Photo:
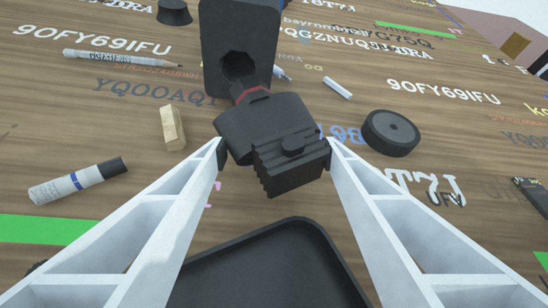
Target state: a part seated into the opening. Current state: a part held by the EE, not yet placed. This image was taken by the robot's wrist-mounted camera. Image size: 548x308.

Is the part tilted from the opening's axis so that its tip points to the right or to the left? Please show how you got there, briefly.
Tip at (246, 90)
50 mm back along its center line: (279, 145)
If it were straight, that would be at (240, 146)
The difference has a component of 39.7 px to the right
At about 1.85 px/mm, that's 39.7 / 1.85 = 21.5 mm
Its rear end leans asin(21.5 / 50) = 25° that way, so its tip points to the left
Answer: left
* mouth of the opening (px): (237, 68)
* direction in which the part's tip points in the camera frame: [-0.43, -0.75, 0.50]
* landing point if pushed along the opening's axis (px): (248, 72)
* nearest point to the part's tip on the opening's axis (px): (234, 86)
